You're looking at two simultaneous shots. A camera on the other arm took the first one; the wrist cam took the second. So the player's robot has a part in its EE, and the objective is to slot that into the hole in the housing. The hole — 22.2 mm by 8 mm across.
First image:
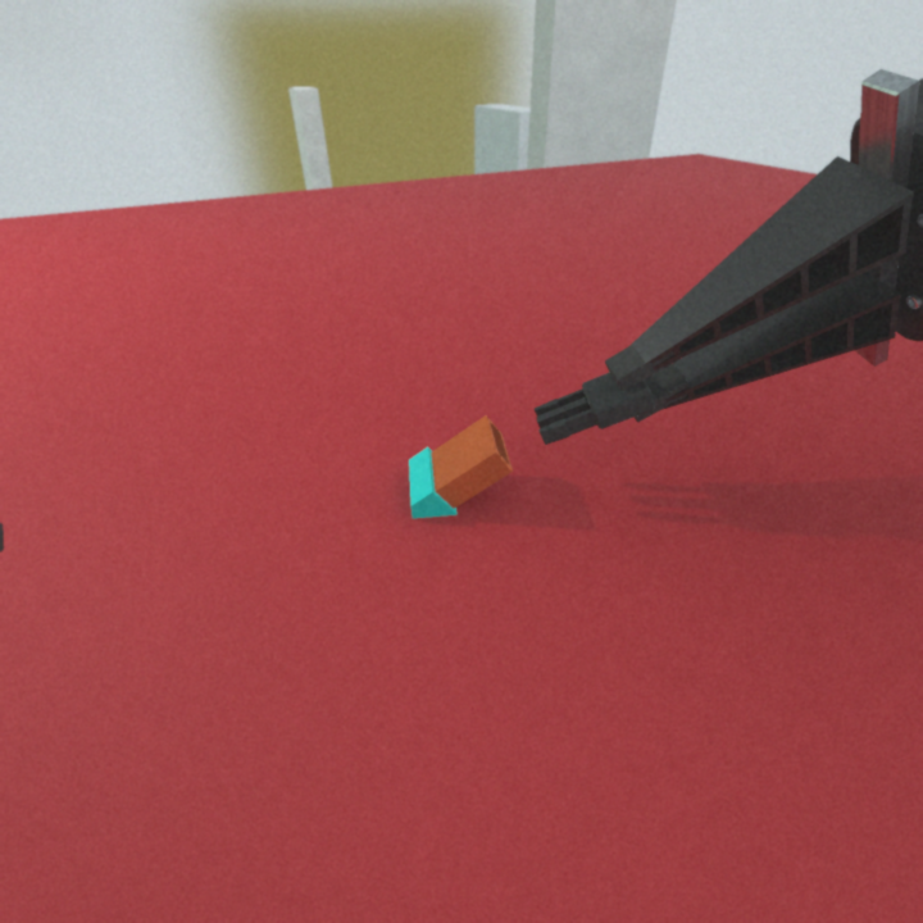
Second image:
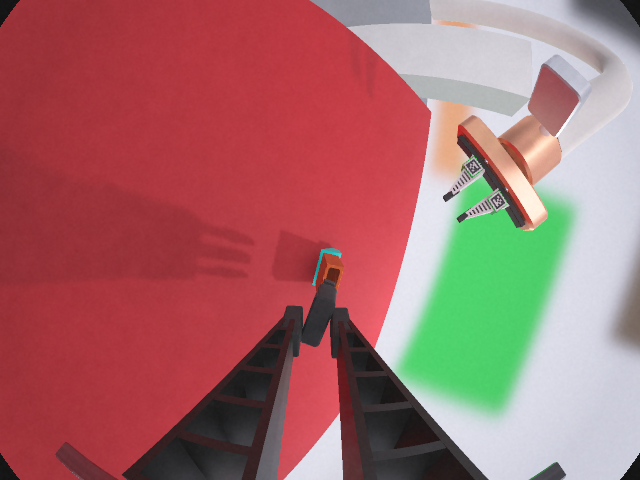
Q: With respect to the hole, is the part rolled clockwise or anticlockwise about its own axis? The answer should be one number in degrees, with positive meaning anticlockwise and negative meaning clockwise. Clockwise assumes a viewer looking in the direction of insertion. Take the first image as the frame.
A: -5

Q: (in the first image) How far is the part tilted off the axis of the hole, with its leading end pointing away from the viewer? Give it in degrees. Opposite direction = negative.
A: -3

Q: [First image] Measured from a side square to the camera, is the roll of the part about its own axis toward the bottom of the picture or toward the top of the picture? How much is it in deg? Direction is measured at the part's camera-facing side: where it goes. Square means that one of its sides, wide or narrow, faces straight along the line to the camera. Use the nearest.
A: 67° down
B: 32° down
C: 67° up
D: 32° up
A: B

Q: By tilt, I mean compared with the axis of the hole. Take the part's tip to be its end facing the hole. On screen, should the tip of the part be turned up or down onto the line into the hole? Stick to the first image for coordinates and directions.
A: down

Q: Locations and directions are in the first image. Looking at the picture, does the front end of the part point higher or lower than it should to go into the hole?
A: higher

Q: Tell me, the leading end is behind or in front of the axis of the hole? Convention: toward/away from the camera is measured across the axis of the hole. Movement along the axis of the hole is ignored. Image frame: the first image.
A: behind

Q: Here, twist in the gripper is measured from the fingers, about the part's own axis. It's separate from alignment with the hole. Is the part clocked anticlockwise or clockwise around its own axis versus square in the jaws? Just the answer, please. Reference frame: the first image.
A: clockwise

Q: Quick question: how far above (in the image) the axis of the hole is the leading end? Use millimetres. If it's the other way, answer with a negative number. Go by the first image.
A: -3

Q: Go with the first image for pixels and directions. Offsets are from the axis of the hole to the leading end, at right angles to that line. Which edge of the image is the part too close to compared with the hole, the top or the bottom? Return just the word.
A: bottom
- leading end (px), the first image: (539, 426)
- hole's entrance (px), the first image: (499, 442)
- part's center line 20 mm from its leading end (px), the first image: (587, 407)
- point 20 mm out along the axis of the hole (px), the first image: (540, 414)
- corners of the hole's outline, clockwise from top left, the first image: (489, 420), (500, 432), (509, 464), (498, 452)
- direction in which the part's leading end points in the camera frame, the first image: [-0.90, 0.36, 0.25]
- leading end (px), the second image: (324, 294)
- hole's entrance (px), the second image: (330, 283)
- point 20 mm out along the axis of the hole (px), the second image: (334, 296)
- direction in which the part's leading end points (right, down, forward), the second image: [0.10, -0.08, 0.99]
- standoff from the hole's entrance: 16 mm
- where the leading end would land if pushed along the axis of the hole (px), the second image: (322, 284)
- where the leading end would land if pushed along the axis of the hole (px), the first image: (505, 448)
